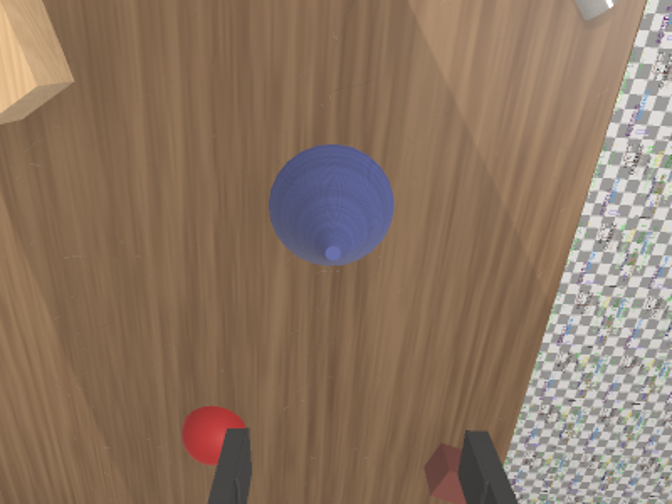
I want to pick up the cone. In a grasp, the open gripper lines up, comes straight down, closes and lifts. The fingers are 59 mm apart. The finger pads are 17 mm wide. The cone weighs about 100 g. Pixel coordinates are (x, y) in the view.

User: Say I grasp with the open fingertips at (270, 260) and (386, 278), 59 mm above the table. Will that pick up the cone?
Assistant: No.
